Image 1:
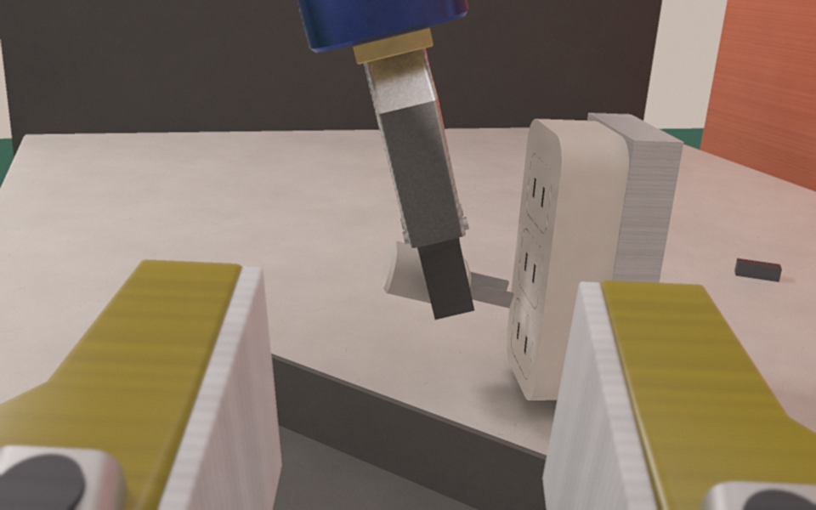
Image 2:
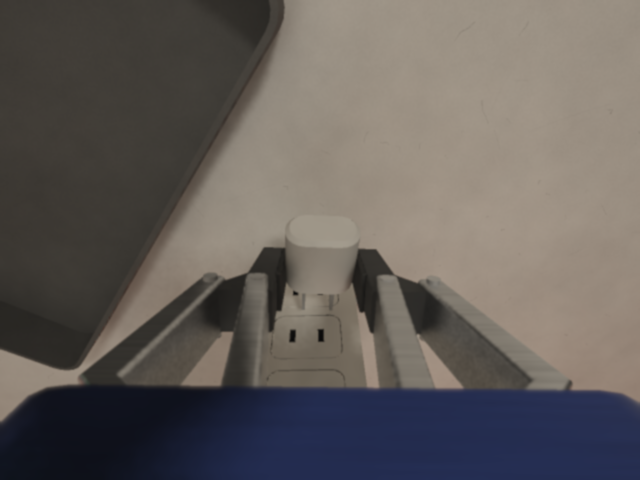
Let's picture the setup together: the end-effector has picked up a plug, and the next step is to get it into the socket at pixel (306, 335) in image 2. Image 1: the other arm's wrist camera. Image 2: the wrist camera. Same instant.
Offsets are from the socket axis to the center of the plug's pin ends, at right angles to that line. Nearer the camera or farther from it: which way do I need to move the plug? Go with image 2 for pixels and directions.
Nearer the camera.

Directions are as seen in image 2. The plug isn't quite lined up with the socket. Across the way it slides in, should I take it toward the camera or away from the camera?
toward

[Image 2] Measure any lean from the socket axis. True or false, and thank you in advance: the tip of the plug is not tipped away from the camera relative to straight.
False

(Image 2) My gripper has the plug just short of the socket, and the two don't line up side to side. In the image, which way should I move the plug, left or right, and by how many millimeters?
Left, 5.3 mm

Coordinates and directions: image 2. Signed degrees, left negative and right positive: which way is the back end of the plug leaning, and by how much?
+4°

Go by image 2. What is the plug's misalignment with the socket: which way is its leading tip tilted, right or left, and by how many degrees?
Left, 4 degrees
